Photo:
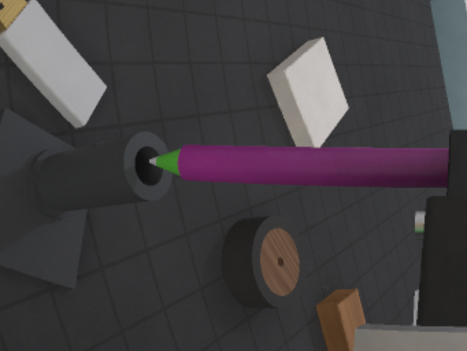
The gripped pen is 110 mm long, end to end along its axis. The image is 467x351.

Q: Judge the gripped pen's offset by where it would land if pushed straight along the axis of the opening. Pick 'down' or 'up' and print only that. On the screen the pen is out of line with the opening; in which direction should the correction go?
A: down

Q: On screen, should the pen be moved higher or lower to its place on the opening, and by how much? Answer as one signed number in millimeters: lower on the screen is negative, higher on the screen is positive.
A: -1.1 mm

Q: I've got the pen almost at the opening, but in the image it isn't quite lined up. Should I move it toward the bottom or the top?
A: bottom

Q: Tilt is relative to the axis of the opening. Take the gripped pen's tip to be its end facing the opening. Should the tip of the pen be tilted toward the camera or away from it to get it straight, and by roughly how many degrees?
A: Away from the camera, 12°

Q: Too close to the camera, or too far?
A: Too close.

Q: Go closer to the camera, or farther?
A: Farther.

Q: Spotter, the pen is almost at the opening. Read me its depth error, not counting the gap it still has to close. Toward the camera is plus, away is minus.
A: +1.1 mm

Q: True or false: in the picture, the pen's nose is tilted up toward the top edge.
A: True

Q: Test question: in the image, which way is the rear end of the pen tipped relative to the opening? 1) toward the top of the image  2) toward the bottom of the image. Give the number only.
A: 2
